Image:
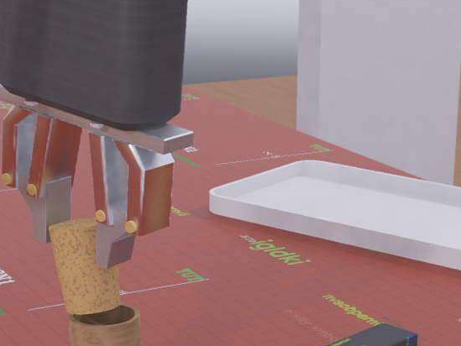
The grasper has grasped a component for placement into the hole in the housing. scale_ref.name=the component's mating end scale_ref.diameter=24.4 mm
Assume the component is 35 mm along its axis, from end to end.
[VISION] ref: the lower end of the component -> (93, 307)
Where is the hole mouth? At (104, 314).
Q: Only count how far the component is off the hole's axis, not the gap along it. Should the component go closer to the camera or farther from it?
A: Farther

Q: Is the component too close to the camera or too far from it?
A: Too close

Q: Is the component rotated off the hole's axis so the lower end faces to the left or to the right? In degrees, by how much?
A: Right, 6°

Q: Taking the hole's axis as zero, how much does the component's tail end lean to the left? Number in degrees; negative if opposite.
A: 6

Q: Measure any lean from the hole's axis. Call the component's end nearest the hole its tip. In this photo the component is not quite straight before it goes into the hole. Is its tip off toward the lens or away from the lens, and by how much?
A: Toward the lens, 8°

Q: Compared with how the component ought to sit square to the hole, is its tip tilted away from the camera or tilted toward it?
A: Toward it

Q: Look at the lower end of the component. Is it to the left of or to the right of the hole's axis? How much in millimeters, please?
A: Left, 4.2 mm
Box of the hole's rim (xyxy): [73, 303, 135, 325]
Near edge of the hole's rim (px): (104, 325)
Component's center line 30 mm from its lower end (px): (82, 234)
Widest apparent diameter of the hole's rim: 62 px
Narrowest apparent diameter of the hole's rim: 22 px
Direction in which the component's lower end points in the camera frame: [0.11, 0.97, 0.22]
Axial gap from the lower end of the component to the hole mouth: 4.4 mm
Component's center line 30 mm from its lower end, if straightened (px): (91, 236)
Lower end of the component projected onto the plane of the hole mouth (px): (94, 317)
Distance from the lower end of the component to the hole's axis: 5.3 mm
